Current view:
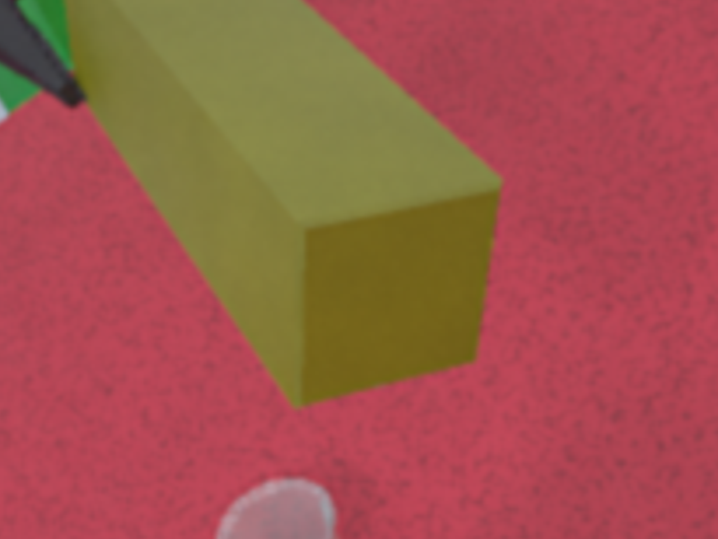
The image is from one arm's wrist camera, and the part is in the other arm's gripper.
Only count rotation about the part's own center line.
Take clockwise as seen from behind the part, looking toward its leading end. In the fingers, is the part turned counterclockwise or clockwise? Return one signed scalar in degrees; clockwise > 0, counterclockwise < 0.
-31
